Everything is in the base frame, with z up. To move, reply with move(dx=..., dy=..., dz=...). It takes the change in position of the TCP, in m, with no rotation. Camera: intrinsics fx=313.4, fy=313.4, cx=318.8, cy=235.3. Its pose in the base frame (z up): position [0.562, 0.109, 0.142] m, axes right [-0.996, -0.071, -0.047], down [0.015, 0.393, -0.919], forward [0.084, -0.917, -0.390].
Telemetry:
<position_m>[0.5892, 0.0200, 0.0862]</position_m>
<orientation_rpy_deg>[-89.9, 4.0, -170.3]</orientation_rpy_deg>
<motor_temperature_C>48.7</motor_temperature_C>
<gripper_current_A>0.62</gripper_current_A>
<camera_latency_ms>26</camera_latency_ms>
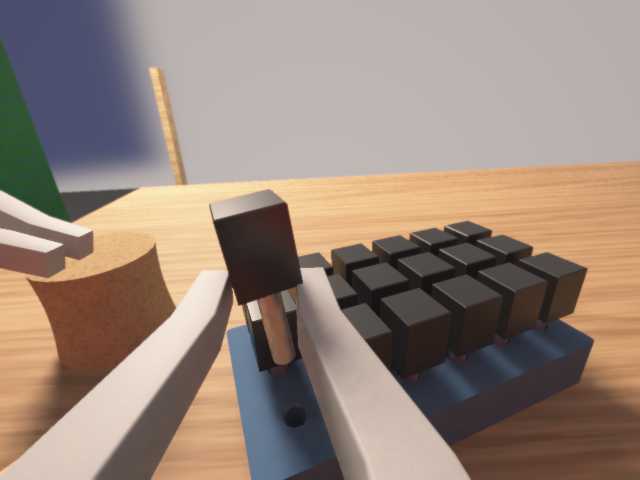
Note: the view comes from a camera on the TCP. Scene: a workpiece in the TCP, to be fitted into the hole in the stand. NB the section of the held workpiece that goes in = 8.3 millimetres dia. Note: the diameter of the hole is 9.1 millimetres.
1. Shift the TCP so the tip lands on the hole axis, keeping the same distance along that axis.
move(dx=-0.0018, dy=0.0000, dz=0.0000)
